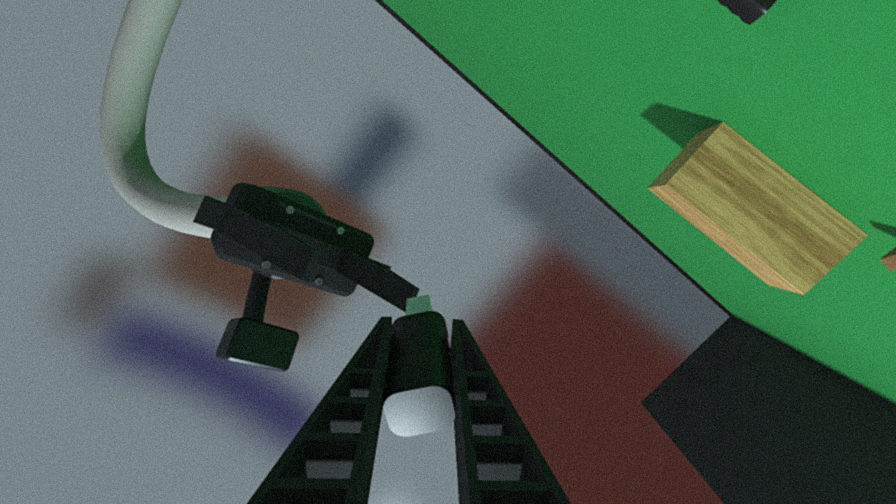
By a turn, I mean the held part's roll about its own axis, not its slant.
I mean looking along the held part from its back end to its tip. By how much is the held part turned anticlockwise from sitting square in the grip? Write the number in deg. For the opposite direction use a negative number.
14.3
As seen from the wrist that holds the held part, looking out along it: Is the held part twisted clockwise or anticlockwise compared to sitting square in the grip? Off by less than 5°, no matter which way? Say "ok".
anticlockwise
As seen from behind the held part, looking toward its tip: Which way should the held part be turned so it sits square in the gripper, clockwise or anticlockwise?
clockwise
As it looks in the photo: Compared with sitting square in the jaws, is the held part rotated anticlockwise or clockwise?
anticlockwise
